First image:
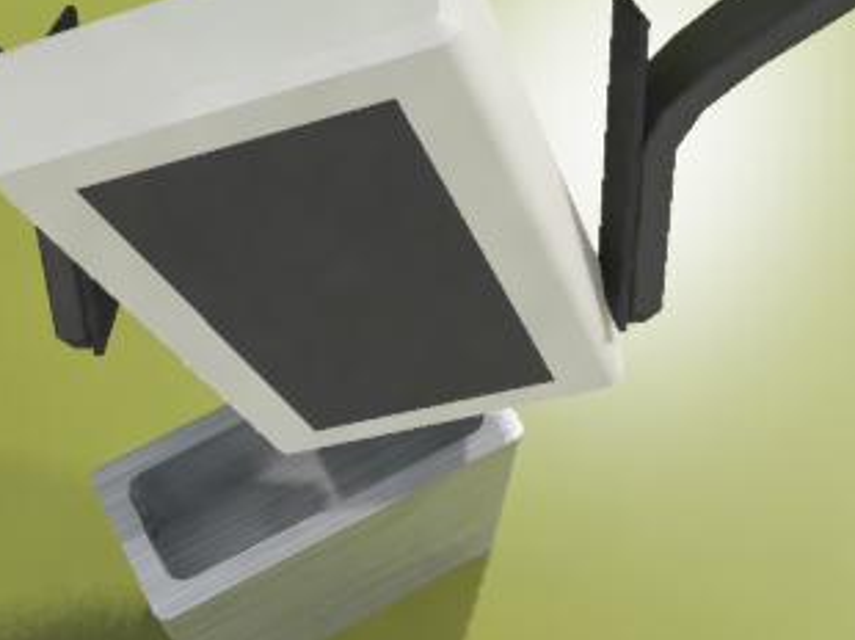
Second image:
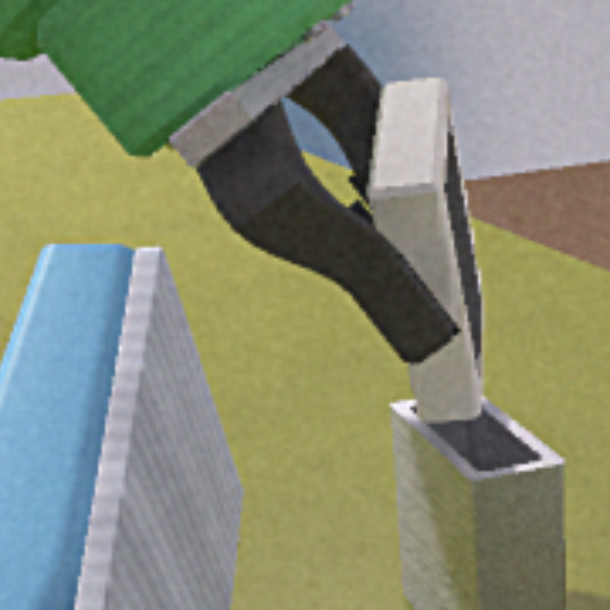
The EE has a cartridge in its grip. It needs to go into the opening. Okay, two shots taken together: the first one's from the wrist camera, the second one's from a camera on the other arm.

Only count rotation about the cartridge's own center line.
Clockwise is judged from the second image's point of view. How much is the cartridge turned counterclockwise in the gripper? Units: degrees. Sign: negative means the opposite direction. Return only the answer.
-1
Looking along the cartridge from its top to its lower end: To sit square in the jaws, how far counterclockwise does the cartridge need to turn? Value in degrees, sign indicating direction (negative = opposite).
+1
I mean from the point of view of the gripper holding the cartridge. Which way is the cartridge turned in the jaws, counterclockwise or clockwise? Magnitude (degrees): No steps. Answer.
1 deg clockwise
